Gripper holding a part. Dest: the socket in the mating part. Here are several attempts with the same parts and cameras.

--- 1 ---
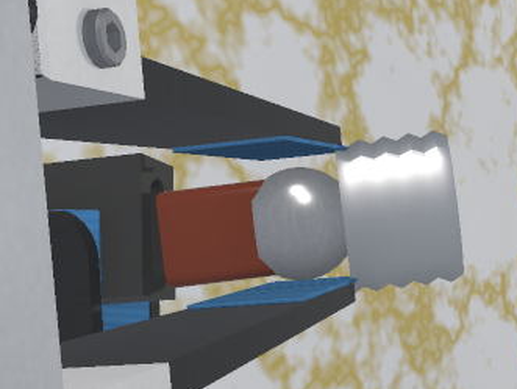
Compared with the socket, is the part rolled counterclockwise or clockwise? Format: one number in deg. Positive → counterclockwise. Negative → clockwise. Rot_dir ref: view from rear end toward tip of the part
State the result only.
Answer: 10

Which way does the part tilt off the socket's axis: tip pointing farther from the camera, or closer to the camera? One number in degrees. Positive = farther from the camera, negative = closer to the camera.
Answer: -15

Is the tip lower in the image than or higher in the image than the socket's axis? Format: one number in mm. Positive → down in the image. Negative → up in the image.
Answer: 2.5

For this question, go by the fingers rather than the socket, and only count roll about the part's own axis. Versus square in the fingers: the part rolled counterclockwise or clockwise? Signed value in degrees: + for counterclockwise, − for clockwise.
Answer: 0

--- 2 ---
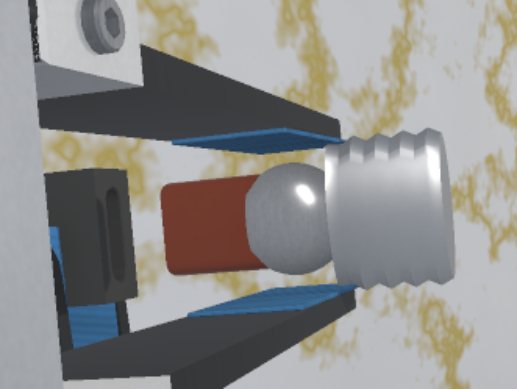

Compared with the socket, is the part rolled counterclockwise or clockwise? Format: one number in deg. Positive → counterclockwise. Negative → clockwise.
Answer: 0

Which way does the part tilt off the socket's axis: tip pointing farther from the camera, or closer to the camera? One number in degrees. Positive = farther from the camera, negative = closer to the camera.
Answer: 0

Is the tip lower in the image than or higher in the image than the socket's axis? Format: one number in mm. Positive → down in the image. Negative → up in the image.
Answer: 0.0

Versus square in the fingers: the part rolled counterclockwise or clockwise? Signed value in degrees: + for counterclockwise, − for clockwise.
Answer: 0

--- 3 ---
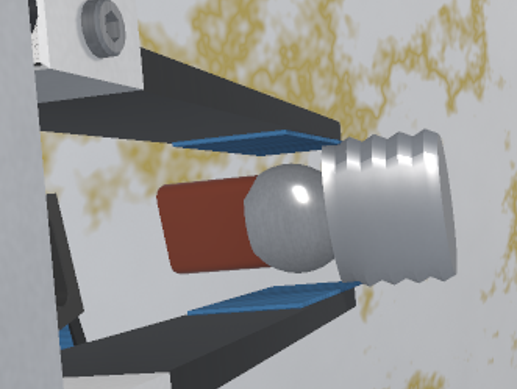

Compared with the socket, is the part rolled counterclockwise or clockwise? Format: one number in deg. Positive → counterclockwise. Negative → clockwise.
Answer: 0

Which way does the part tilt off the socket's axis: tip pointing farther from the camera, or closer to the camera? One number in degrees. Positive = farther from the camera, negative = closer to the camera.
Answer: 0

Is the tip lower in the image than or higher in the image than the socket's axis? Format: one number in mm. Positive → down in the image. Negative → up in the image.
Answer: -5.0

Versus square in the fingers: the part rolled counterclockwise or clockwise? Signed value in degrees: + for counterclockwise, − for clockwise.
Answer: 15

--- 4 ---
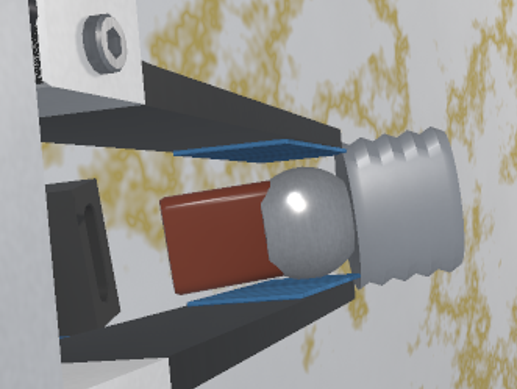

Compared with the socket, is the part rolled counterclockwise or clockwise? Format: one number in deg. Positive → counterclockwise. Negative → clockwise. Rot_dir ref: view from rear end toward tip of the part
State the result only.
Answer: -3

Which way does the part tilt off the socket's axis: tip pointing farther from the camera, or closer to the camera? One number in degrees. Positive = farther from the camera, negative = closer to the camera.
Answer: -18

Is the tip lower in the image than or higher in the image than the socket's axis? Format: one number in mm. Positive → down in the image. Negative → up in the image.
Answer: 0.4

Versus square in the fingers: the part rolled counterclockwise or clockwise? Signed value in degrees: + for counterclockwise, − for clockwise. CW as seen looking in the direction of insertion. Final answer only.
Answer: 6

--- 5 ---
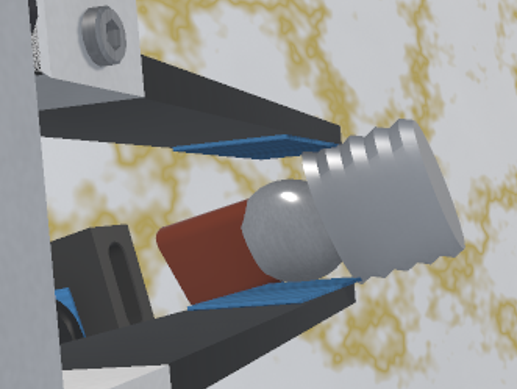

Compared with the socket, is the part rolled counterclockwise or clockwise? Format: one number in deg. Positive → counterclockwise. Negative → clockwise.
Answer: 27

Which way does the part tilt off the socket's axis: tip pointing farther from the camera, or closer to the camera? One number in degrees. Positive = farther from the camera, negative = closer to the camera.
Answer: -3

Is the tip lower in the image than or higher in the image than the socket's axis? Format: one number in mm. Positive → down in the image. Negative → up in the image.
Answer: 0.2

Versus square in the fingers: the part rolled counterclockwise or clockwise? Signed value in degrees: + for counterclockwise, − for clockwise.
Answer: 27
